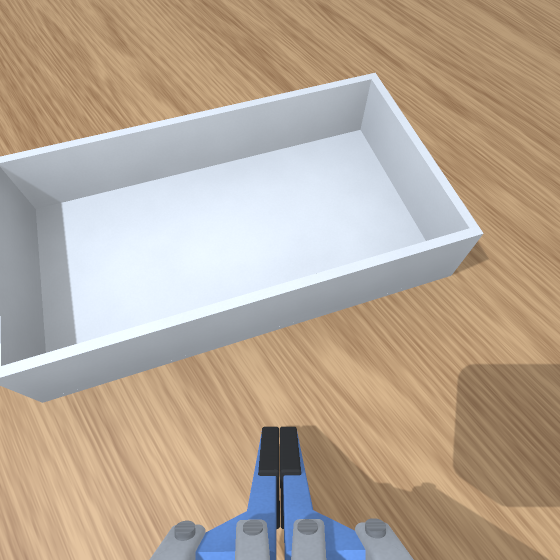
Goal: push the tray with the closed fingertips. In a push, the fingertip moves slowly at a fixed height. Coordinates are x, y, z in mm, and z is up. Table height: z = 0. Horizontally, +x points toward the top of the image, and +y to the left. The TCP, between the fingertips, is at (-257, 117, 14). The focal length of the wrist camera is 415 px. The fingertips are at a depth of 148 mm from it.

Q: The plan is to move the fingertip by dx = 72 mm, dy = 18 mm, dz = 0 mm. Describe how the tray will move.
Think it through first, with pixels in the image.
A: The push goes from (279, 450) to (239, 273).
In the image, it goes mostly up.
The center of mass is at (228, 227).
The push's line passes through the center of mass.
Pushing up, through the center of mass, slides it with almost no turn.
Answer: It slides along with almost no turn.
